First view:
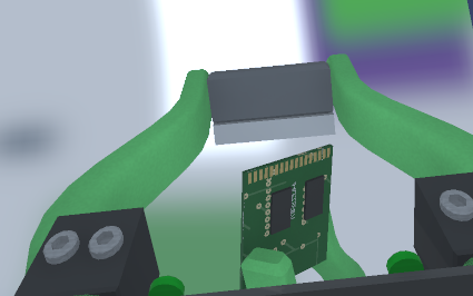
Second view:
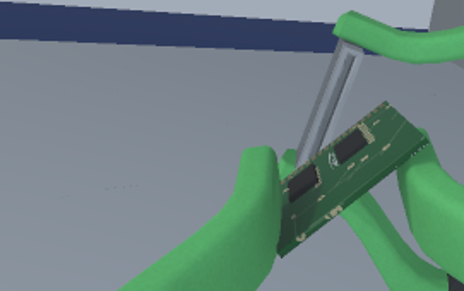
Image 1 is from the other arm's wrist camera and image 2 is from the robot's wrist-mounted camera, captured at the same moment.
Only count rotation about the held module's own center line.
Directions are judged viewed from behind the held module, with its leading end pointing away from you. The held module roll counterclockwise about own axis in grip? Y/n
Yes

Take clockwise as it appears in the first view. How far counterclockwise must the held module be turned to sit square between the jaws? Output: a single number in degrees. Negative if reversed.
+31
